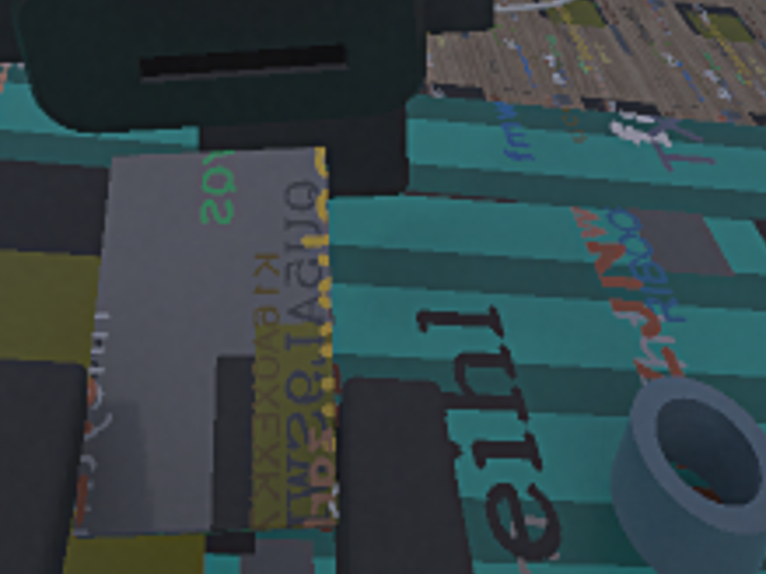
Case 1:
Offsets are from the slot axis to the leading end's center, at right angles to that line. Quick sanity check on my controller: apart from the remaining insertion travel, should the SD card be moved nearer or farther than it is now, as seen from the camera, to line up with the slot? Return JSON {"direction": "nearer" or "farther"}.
{"direction": "nearer"}
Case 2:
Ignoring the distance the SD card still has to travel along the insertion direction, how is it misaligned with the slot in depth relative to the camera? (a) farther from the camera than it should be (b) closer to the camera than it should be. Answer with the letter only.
a
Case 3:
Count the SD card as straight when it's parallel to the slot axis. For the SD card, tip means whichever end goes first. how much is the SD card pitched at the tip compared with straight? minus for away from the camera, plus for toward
+21°
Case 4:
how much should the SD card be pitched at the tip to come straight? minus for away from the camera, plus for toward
-21°
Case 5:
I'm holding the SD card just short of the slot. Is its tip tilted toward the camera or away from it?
Toward the camera.
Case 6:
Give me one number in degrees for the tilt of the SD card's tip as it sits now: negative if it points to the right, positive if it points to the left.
+3°
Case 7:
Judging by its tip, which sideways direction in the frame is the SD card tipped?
Left
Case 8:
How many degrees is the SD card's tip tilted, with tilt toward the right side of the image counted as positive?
-3°
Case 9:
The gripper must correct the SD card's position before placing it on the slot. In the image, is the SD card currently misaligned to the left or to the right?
To the left
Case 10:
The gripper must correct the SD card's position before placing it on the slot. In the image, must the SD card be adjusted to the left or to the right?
To the right
